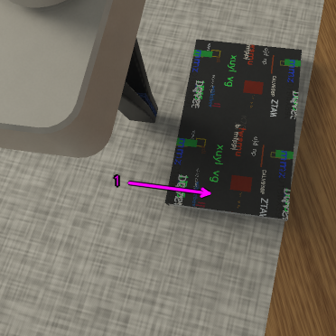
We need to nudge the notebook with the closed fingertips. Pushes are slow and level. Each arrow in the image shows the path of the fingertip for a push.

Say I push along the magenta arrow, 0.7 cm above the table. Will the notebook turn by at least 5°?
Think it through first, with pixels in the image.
The push goes from [129, 182] to [209, 193].
In the image, it goes mostly right.
The center of mass is at [238, 123].
The push's line passes below the center of mass.
Pushing right, below the center of mass, turns it counterclockwise.
Answer: Yes.
